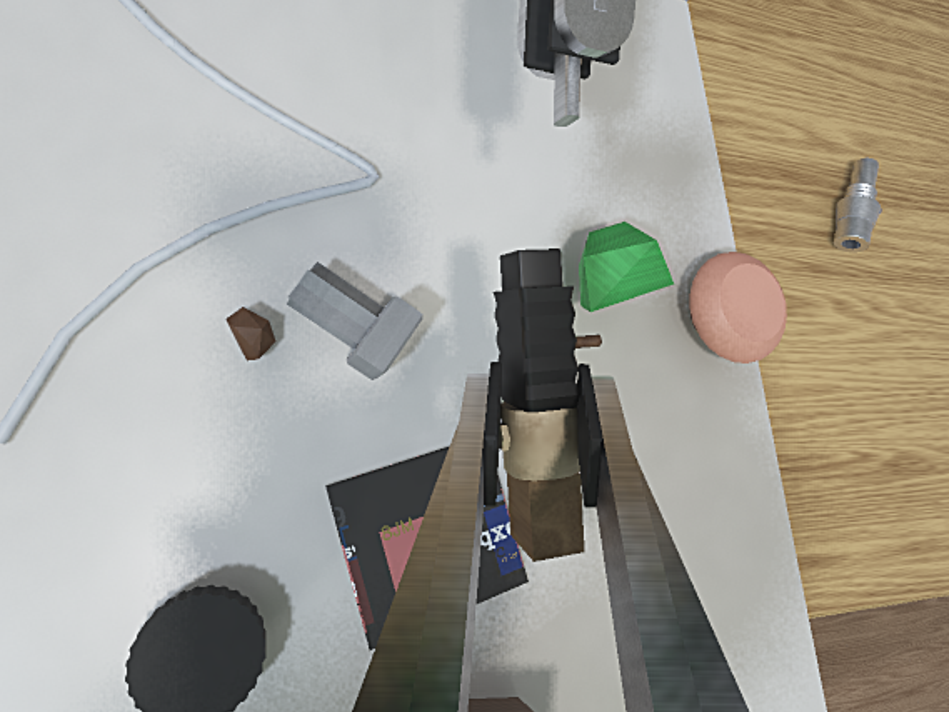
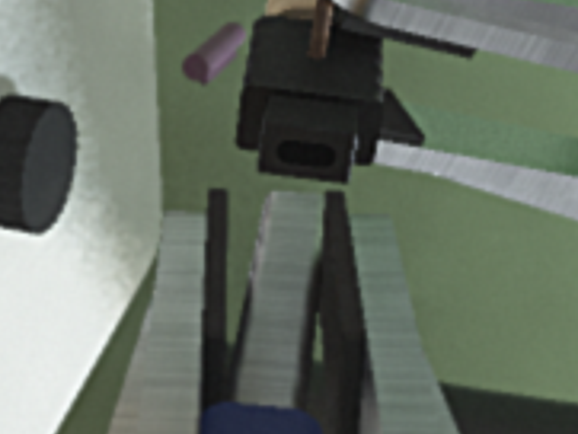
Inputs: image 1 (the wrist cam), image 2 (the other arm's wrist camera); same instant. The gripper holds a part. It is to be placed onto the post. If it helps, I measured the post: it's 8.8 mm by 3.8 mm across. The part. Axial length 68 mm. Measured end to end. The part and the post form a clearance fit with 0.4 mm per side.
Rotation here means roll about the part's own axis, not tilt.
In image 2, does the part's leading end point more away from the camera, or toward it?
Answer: Toward

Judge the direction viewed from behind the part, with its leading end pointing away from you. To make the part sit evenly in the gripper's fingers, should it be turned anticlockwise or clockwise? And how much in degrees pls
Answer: 17° anticlockwise
